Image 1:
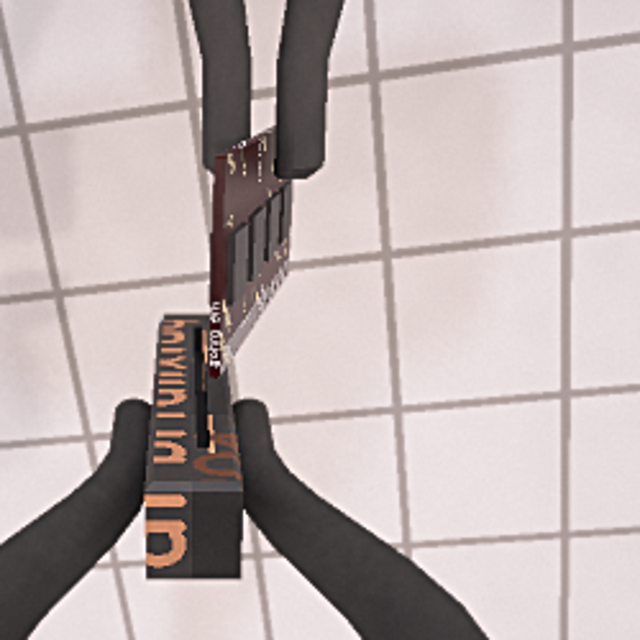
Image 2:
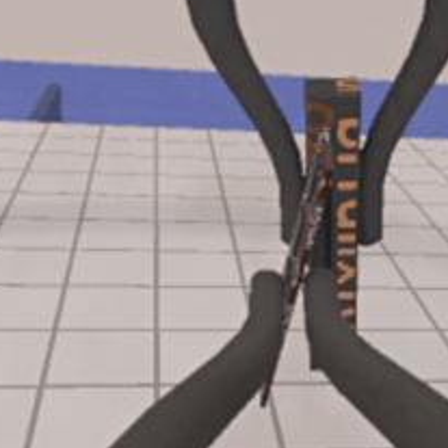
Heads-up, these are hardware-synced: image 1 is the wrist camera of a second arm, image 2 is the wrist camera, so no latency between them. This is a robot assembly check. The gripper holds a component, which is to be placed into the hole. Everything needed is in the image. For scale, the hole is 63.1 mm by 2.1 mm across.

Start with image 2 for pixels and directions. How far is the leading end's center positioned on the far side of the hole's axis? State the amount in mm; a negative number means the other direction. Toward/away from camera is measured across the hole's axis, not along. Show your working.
Image 2: leading end at [293, 240], hole at [327, 247]
Image 1: leading end at [255, 317], hole at [200, 377]
Let g be the gap along the axis, d the offset away from image 2's camera, and s the offset to the right in image 2
s ≈ -8.9 mm
In image 2 it looks -2.8 mm out along the axis: 0.43 g + 0.9 d + 0.04 s = -2.8
In image 1 it looks 10.4 mm out along the axis: 0.94 g + 0.35 d - 0.03 s = 10.4
Solving: g = 14.3 mm, d = -9.6 mm
=> -9.6

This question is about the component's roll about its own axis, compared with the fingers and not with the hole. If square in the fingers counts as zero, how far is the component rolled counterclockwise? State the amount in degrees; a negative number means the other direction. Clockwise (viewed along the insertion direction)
-15

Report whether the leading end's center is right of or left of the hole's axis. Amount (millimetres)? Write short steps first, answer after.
Leading end at [293, 240], hole at [327, 247]
Gap along the axis ≈ 14.5 mm
Pushed straight in, it lands at [293, 218]
Its miss has a component of 31.8 px left
Scale that way ≈ 3.59 px/mm
Offset = 31.8 / 3.59 = 8.9 mm
=> Left, 8.9 mm

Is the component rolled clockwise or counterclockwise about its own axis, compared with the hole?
Clockwise

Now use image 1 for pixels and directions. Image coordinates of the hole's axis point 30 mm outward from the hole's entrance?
[201, 218]

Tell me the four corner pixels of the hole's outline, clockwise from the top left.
[192, 327], [202, 327], [210, 446], [196, 446]

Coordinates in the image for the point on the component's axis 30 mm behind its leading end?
[263, 140]

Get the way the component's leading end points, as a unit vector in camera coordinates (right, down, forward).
[-0.01, 0.93, 0.36]

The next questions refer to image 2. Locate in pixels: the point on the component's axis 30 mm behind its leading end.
[293, 295]

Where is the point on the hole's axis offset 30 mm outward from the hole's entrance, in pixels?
[333, 298]

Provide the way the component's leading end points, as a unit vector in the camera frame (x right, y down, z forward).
[0.02, -0.45, 0.89]

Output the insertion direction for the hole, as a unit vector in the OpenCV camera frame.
[0.01, -0.45, 0.89]

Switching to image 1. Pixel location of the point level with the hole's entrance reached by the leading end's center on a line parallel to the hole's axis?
[253, 394]
